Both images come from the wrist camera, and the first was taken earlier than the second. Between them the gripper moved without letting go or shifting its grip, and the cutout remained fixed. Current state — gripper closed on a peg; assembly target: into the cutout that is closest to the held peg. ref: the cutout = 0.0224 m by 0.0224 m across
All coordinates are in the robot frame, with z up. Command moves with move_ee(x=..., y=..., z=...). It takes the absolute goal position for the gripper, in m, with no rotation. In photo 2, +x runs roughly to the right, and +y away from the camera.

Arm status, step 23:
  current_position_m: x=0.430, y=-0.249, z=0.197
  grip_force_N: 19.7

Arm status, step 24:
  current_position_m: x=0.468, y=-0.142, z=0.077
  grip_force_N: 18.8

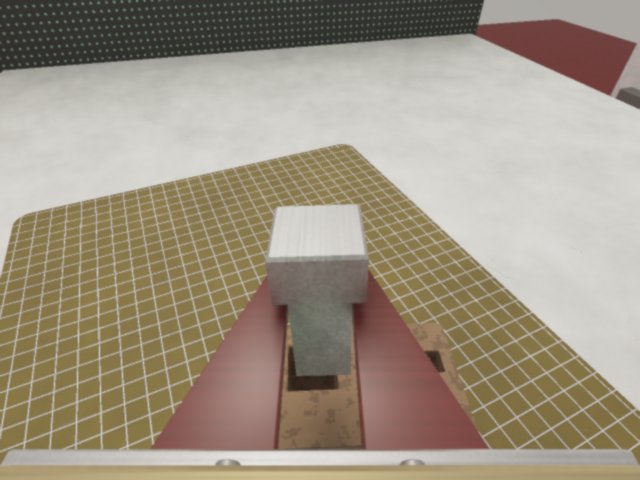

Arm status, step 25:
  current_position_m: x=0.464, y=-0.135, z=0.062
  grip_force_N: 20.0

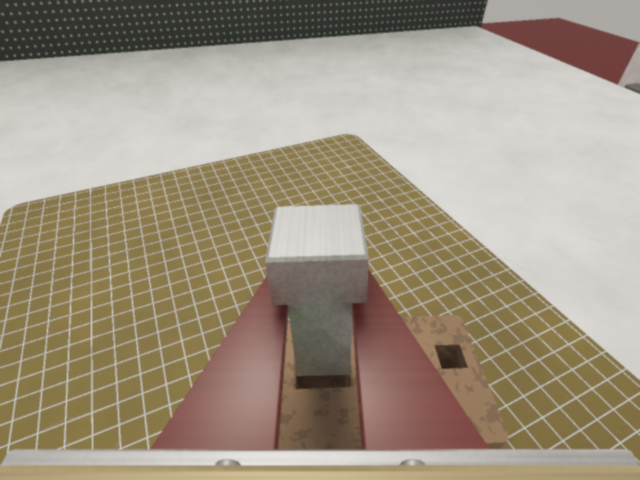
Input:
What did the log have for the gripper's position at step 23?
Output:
x=0.430, y=-0.249, z=0.197
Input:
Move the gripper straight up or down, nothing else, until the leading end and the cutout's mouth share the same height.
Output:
move_ee(x=0.464, y=-0.135, z=0.048)
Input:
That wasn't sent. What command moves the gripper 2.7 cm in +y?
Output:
move_ee(x=0.464, y=-0.108, z=0.062)
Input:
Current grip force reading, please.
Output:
20.0 N
